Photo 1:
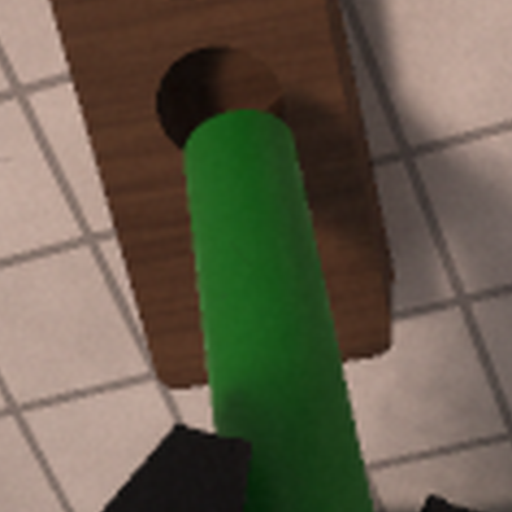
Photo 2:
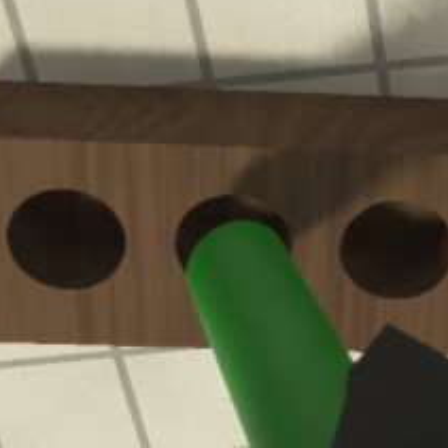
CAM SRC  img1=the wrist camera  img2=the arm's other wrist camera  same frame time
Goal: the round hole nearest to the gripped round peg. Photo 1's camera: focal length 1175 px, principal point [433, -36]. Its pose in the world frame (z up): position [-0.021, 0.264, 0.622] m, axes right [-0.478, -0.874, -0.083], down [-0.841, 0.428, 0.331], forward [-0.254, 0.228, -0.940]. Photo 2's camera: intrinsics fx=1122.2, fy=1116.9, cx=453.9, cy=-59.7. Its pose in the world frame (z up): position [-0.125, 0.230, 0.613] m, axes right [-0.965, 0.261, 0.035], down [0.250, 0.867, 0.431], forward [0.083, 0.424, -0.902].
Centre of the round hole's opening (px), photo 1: [220, 106]
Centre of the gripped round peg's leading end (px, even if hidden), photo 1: [238, 144]
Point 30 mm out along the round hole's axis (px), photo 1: [187, 216]
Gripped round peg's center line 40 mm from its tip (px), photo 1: [281, 407]
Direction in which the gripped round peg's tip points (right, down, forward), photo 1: [-0.25, -0.58, 0.78]
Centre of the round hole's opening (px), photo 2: [233, 245]
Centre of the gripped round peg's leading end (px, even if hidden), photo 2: [235, 264]
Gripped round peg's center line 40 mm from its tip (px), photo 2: [308, 413]
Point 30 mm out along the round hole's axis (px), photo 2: [200, 376]
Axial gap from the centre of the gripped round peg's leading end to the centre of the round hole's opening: 10 mm
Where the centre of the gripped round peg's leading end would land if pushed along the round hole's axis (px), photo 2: [244, 227]
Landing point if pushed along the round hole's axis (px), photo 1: [246, 112]

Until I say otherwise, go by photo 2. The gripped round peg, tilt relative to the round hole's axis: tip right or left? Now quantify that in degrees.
Left, 17 deg

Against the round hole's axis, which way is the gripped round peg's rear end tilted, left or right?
Right

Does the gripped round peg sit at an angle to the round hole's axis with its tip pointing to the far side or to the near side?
Far side

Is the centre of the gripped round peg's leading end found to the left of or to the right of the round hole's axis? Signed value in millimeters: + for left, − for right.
-1

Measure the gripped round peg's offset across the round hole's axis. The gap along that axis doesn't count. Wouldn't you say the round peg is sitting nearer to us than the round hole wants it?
Yes

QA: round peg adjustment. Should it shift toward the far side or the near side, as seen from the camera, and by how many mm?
Far side, 4 mm
